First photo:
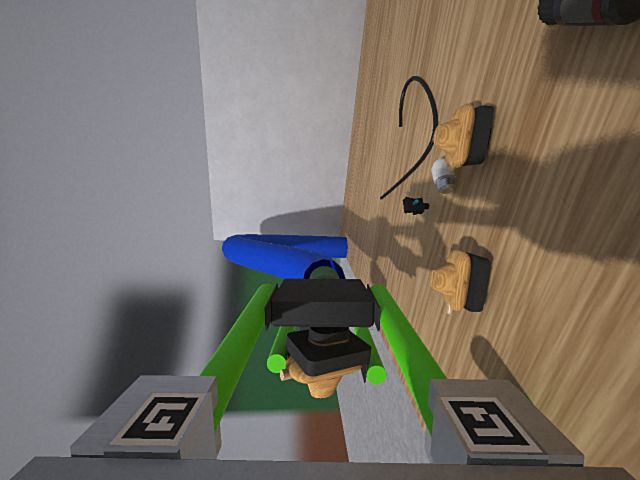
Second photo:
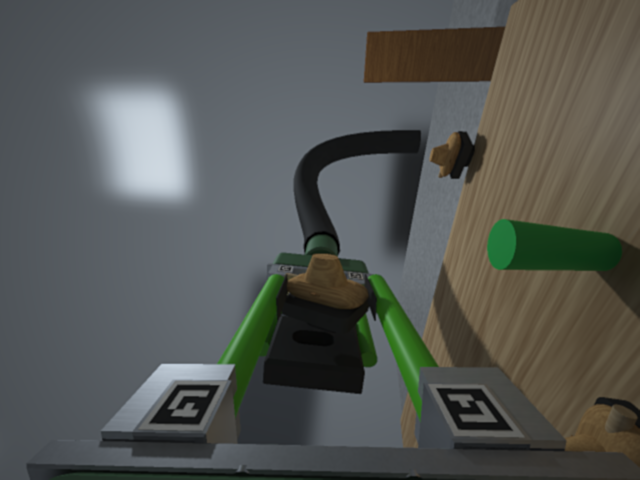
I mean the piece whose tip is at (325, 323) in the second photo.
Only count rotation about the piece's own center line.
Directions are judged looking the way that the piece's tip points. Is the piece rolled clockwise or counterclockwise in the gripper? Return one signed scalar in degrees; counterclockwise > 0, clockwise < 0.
-30

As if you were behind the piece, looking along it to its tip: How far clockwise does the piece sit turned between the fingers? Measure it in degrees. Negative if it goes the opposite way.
30

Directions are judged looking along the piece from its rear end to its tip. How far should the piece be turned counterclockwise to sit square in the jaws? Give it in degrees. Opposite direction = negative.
30

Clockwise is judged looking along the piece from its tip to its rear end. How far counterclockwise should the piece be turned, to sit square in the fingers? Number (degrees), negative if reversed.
-30
